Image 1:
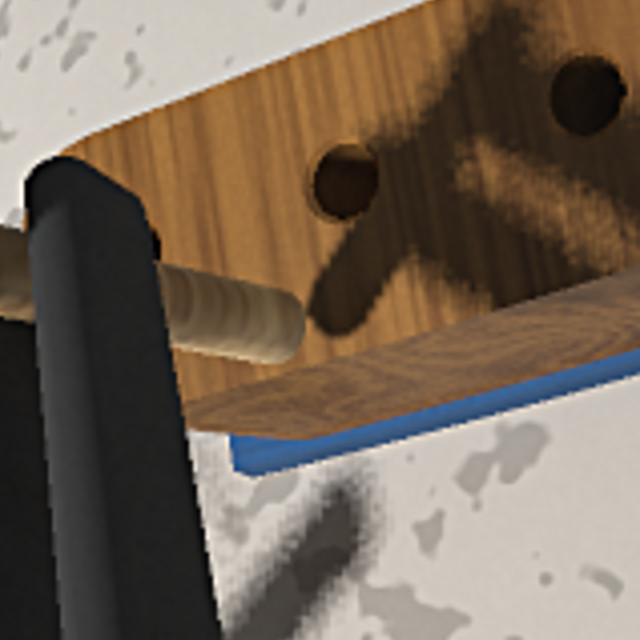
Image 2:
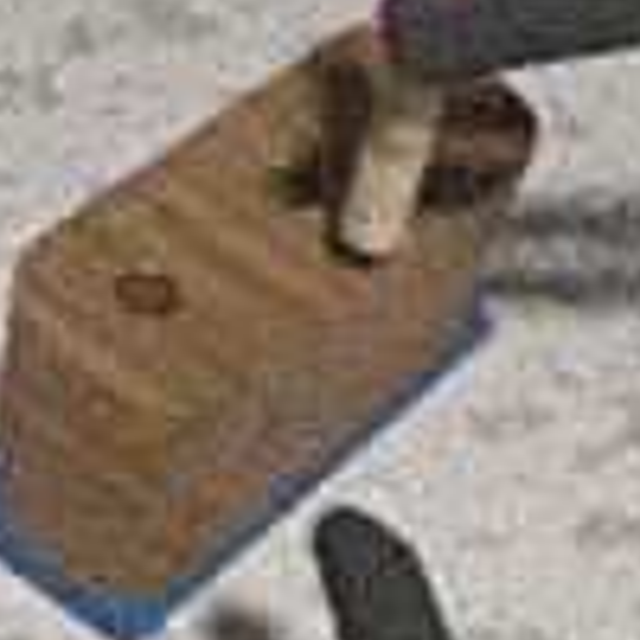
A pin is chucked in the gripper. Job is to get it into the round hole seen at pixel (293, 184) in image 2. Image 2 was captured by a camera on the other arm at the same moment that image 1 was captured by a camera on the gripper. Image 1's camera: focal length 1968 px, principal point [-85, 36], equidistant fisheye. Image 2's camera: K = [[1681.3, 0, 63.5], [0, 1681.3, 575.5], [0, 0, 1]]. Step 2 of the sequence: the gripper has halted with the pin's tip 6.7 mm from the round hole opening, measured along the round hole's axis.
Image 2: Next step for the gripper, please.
Swing the pin's back end 2 degrees right, pivoting on its leading end. Move the pin 10 mm left and 11 mm away from the camera. Then push it straight in.
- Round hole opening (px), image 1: [341, 179]
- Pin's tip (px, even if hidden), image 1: [279, 327]
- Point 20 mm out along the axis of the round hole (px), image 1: [226, 145]
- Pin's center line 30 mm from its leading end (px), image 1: [72, 285]
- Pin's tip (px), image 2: [368, 233]
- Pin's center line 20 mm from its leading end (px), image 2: [410, 100]
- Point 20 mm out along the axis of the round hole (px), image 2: [332, 56]
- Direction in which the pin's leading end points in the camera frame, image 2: [-0.07, 0.53, 0.84]
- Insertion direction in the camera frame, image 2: [-0.11, 0.54, 0.84]
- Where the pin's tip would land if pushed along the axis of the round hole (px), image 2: [353, 272]
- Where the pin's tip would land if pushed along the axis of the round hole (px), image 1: [316, 334]
